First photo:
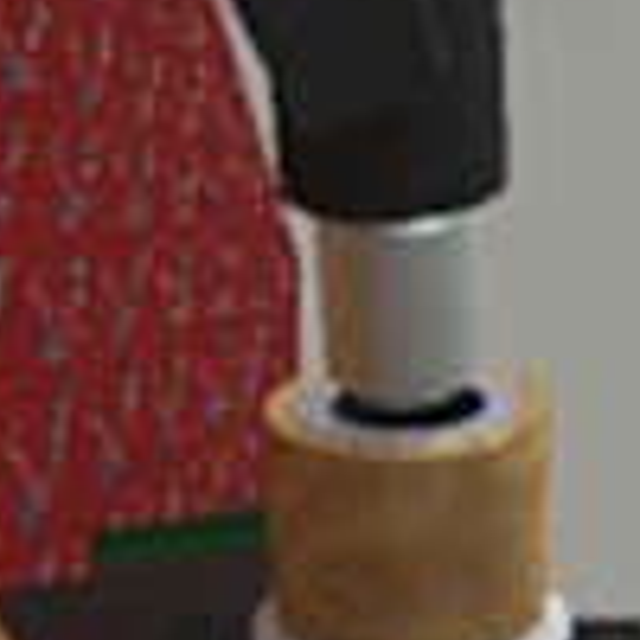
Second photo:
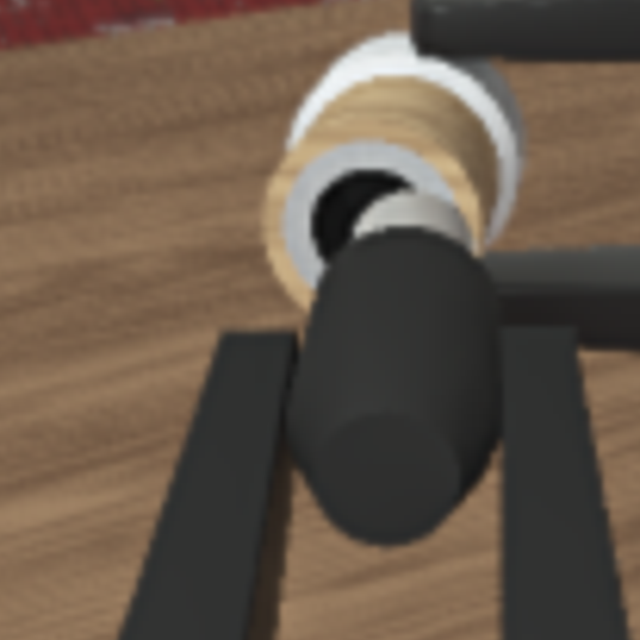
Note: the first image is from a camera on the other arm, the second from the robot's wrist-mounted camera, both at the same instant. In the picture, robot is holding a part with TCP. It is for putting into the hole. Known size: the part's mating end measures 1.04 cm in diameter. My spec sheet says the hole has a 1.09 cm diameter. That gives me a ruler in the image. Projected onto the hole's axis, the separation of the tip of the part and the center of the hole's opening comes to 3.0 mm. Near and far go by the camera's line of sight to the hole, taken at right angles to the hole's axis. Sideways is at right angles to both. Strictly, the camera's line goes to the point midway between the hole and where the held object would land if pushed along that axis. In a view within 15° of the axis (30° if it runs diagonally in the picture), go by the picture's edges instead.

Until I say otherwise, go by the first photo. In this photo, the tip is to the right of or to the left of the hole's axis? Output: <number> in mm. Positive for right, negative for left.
0
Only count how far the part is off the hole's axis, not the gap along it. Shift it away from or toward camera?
Away
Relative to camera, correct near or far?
Far
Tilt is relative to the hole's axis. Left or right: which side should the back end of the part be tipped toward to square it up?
Right
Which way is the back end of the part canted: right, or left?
It's canted left.
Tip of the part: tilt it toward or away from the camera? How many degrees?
Toward, 6°
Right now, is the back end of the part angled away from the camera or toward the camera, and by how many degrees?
Toward the camera, 6 degrees
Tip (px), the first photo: [406, 383]
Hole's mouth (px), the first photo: [408, 403]
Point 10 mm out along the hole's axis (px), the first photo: [405, 263]
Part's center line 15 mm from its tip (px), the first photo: [393, 167]
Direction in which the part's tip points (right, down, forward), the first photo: [0.03, 0.92, 0.38]
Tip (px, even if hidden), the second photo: [414, 242]
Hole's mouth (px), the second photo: [372, 228]
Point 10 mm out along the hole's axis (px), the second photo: [350, 271]
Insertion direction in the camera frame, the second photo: [0.09, -0.18, 0.98]
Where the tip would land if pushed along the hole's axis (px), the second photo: [419, 230]
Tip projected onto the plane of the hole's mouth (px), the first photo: [407, 425]
